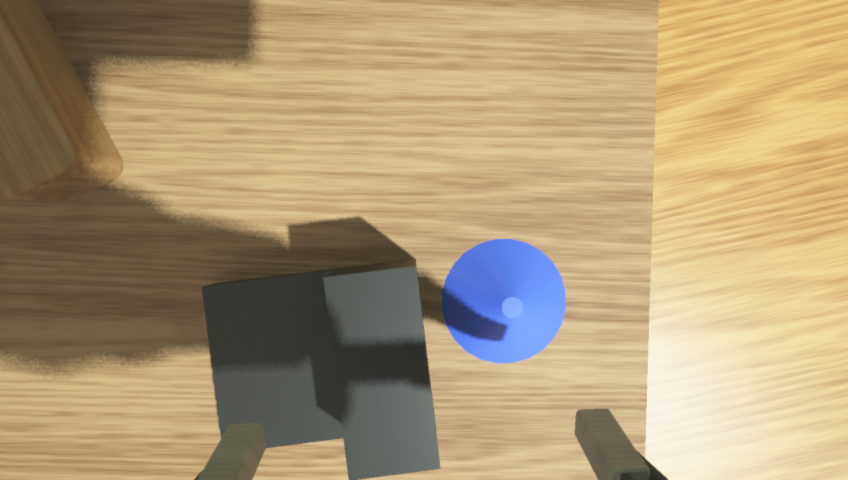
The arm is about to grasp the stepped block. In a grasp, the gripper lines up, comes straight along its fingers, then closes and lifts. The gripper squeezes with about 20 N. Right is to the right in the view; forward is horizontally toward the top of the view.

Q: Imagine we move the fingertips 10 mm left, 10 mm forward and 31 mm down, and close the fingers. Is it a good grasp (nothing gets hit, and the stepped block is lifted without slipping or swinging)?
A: Yes

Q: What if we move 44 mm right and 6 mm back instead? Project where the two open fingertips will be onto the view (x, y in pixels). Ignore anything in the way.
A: [440, 456] and [744, 443]
